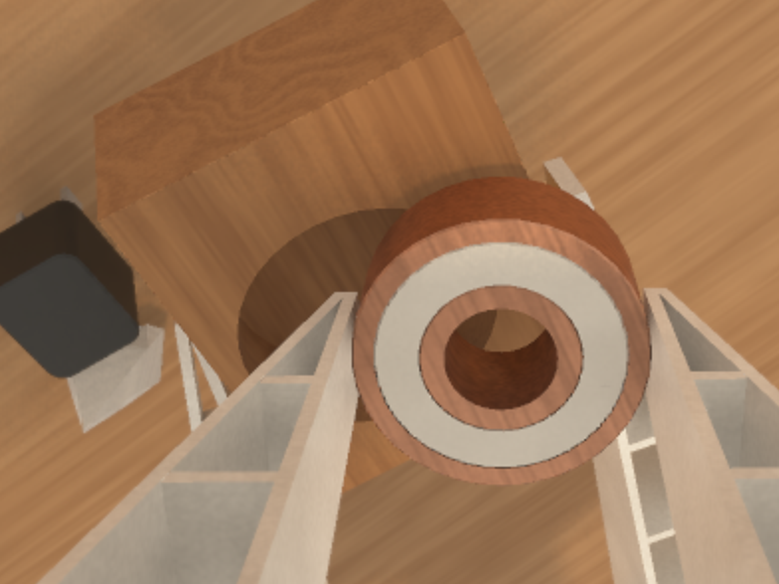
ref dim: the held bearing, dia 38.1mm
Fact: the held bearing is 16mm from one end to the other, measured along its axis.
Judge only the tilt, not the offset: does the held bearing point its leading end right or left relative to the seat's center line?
Right
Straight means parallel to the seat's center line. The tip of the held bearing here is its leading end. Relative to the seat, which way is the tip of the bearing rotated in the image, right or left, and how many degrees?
Right, 12.3 degrees
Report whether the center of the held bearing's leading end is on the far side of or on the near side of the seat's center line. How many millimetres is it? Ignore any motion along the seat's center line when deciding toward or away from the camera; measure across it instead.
Near side, 1.1 mm
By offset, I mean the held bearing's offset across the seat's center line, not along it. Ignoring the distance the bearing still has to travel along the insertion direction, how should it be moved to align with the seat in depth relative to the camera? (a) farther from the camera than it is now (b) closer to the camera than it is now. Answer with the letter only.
a
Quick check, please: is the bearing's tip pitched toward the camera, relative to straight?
No
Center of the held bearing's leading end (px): (500, 306)
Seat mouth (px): (371, 322)
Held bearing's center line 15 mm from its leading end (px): (500, 356)
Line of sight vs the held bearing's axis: 25.3 deg
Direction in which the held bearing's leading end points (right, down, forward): [0.03, -0.40, 0.92]
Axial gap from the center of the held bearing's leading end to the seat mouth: 9.3 mm
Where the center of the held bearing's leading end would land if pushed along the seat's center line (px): (481, 269)
